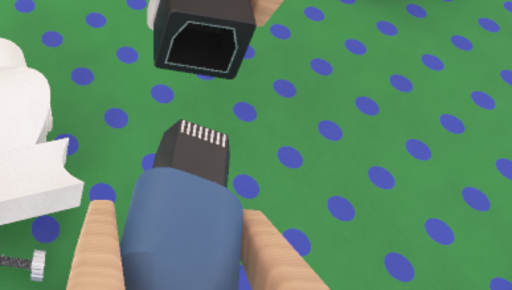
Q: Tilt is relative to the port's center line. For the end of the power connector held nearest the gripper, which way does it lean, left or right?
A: left
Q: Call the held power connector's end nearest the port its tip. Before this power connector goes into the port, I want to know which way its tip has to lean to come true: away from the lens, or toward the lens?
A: Toward the lens
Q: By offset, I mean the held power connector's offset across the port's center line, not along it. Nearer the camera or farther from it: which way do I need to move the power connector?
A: Nearer the camera.
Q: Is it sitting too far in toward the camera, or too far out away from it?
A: Too far out away from it
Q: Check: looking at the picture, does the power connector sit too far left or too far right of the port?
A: Too far left
